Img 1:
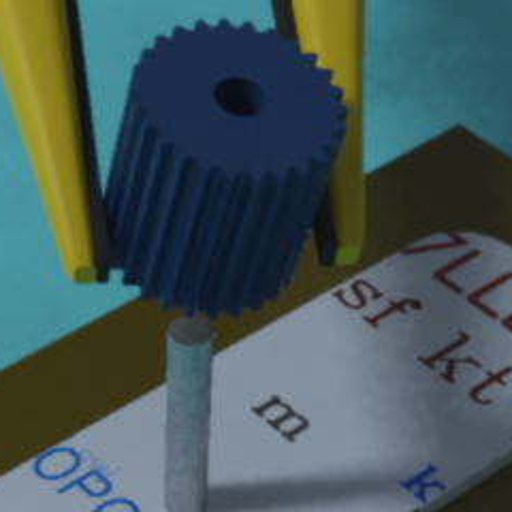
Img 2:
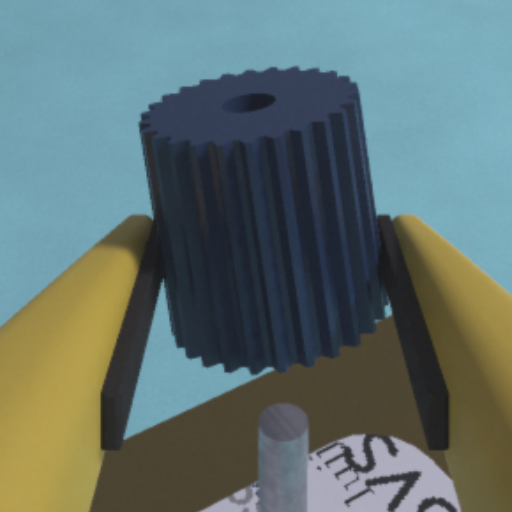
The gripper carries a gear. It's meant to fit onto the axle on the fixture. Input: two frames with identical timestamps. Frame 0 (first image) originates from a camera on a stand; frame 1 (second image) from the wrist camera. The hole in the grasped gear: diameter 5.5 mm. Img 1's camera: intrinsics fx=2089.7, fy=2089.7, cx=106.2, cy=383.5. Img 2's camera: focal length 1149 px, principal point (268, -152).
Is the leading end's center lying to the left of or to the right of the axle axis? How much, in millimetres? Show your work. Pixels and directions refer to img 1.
Leading end at (198, 239), axle at (190, 330)
Gap along the axis ≈ 13.6 mm
Pushed straight on, it lands at (194, 332)
Its miss has a component of 4.1 px to the right
Scale that way ≈ 8.84 px/mm
Offset = 4.1 / 8.84 = 0.5 mm
Final answer: right, 0.5 mm

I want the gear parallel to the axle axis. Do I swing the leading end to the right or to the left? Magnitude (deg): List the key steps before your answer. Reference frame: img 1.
Leading end at (198, 239)
20 mm back along its center line: (235, 112)
If it were straight, that would be at (203, 87)
The difference has a component of 33.4 px to the right
At about 9.86 px/mm, that's 33.4 / 9.86 = 3.4 mm
Its back end leans asin(3.4 / 20) = 10° that way, so its leading end points to the left
Final answer: right, 10°

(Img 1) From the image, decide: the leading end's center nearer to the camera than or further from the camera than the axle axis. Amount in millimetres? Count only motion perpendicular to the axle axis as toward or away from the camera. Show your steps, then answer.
Img 1: leading end at (198, 239), axle at (190, 330)
Img 2: leading end at (279, 311), axle at (283, 421)
Let g be the gap along the axis, d the offset away from img 1's camera, and s the offset to the right in img 1
s ≈ 0.5 mm
In img 1 it looks 9.9 mm out along the axis: 0.74 g + 0.67 d = 9.9
In img 2 it looks 10.1 mm out along the axis: 0.72 g - 0.68 d + 0.1 s = 10.1
Solving: g = 13.7 mm, d = -0.3 mm
Final answer: nearer, 0.3 mm

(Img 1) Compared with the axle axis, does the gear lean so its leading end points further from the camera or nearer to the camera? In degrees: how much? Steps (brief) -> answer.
Leading end at (198, 239)
20 mm back along its center line: (235, 112)
If it were straight, that would be at (203, 87)
The difference has a component of 18.8 px nearer to the camera
At about 5.79 px/mm, that's 18.8 / 5.79 = 3.2 mm
Its back end leans asin(3.2 / 20) = 9° that way, so its leading end points further from the camera
Final answer: further, 9°
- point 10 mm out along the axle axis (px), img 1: (193, 262)
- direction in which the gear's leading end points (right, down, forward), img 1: [-0.16, 0.59, 0.79]
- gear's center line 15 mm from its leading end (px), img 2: (259, 171)
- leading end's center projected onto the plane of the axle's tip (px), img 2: (279, 419)
